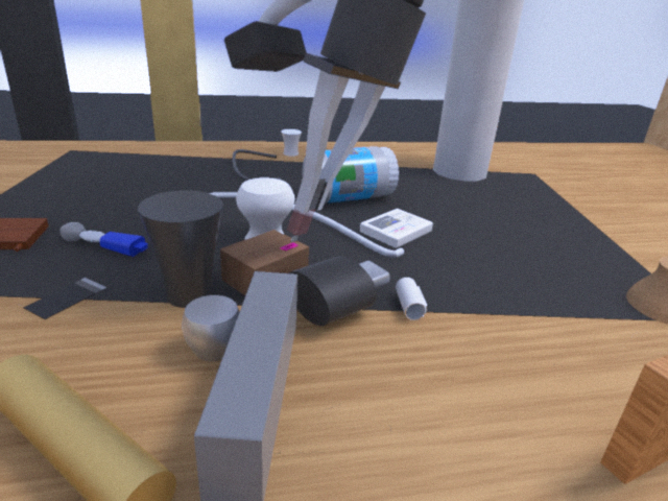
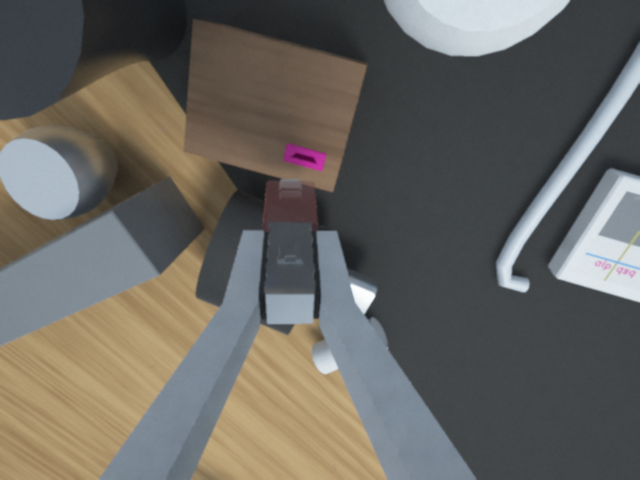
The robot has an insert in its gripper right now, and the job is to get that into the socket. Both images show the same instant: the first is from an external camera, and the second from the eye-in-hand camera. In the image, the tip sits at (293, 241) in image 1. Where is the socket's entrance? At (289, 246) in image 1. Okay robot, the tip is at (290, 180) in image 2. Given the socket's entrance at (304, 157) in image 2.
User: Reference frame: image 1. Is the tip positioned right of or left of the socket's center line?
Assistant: right

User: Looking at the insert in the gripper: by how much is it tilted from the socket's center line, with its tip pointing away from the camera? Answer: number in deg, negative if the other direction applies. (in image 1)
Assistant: -1

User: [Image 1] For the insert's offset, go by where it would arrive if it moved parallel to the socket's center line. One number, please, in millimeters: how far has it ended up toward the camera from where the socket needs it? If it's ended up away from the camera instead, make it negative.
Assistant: +6.5 mm

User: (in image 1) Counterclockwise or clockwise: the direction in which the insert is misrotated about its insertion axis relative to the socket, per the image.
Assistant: counterclockwise

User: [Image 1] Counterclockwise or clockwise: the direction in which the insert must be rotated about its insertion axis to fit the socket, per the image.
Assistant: clockwise
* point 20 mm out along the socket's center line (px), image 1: (289, 224)
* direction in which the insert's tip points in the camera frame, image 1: [-0.34, 0.85, 0.40]
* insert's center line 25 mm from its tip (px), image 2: (290, 221)
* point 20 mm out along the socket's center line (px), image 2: (294, 173)
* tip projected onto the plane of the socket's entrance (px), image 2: (294, 173)
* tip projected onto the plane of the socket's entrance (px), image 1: (292, 249)

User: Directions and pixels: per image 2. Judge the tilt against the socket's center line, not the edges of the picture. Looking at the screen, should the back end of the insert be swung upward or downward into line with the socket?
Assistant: upward

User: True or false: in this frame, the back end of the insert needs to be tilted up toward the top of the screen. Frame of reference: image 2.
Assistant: True

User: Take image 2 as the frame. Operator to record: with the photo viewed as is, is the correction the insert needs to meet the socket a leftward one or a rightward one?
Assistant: Rightward

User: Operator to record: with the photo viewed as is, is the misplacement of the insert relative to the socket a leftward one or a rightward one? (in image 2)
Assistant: Leftward

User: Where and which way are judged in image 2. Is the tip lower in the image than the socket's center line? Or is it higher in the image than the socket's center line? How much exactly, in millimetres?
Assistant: 6.2 mm lower

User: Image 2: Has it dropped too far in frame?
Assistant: Yes
